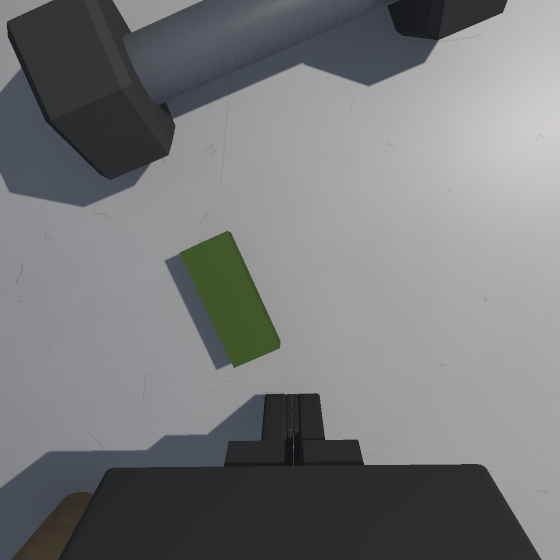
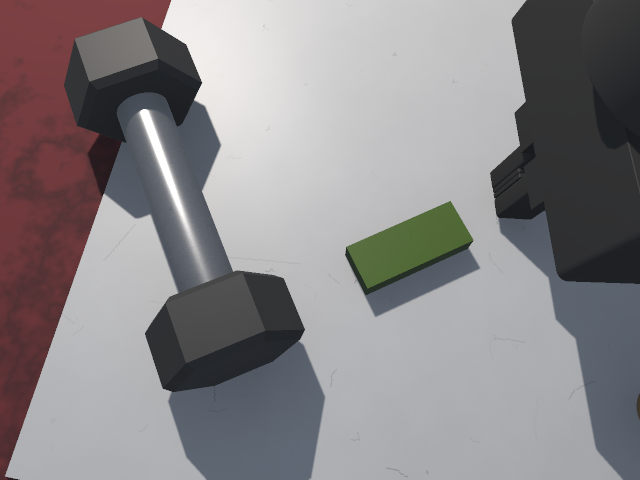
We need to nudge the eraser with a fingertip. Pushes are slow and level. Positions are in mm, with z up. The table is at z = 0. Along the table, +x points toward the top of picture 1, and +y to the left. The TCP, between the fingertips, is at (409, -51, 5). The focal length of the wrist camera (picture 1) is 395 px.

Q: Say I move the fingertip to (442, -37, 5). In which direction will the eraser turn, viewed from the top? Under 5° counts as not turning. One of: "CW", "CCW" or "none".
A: none
